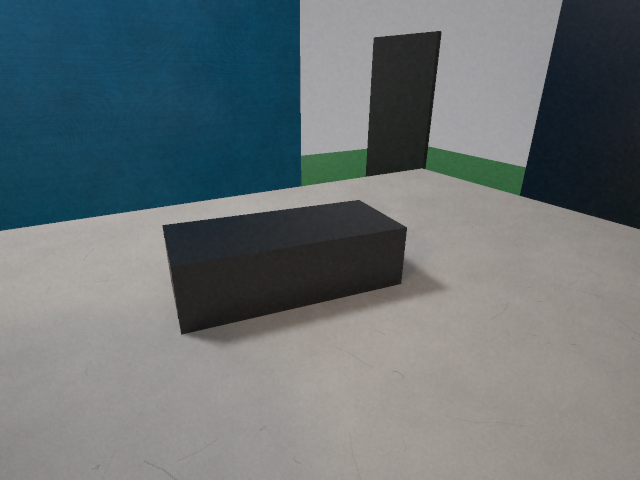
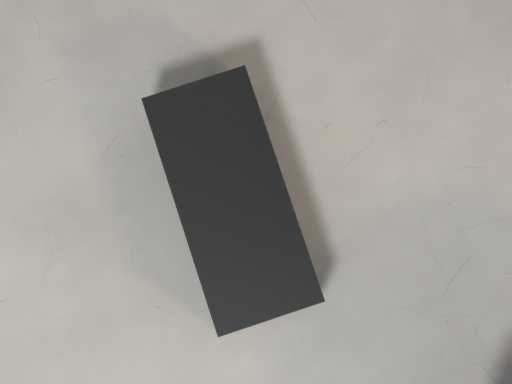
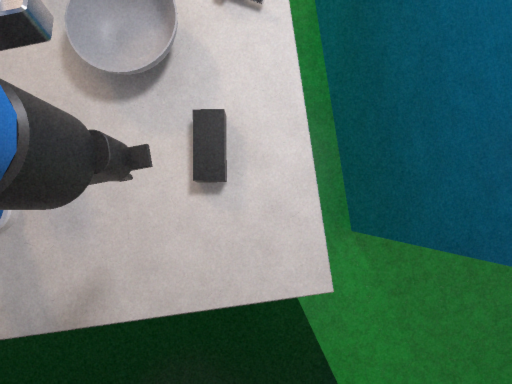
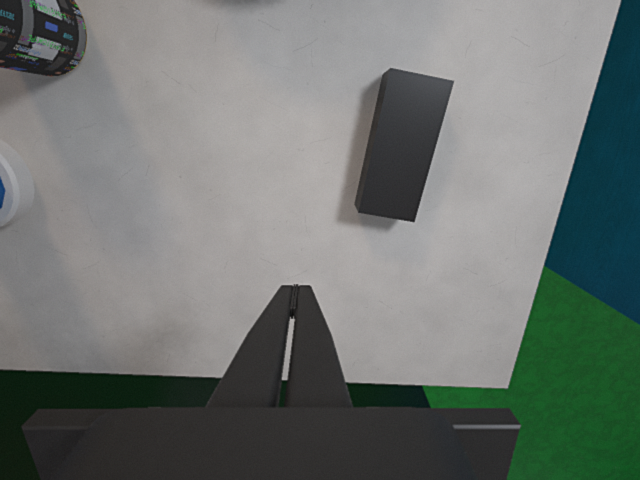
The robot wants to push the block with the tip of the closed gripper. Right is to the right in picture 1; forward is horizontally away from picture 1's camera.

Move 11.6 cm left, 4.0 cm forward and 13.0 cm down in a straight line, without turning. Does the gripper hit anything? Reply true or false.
false
